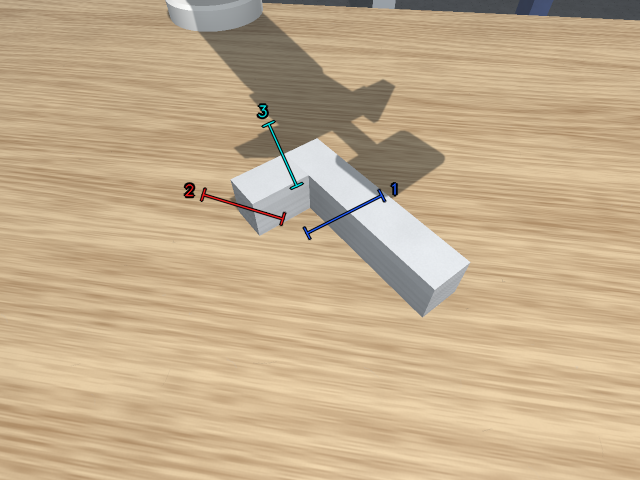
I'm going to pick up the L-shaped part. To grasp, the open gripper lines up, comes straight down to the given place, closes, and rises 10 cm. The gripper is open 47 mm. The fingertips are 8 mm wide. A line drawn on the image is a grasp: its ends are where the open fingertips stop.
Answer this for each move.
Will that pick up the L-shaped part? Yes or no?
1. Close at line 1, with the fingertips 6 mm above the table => Yes
